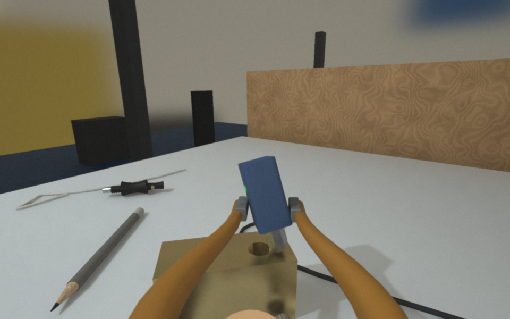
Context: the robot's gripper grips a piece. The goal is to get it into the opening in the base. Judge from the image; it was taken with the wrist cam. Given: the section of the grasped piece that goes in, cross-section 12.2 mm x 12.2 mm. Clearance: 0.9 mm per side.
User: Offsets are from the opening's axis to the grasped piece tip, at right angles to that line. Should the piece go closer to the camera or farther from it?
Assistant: Farther
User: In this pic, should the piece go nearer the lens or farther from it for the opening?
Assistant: Farther
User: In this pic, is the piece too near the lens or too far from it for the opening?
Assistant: Too near
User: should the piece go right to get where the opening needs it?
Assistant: no
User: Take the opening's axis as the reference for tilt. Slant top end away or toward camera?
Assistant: toward
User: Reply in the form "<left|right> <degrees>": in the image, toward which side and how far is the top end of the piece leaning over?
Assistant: left 15
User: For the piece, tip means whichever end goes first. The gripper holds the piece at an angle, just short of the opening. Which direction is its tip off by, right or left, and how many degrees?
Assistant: Right, 15 degrees
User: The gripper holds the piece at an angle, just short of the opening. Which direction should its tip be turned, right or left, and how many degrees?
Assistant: Left, 15 degrees
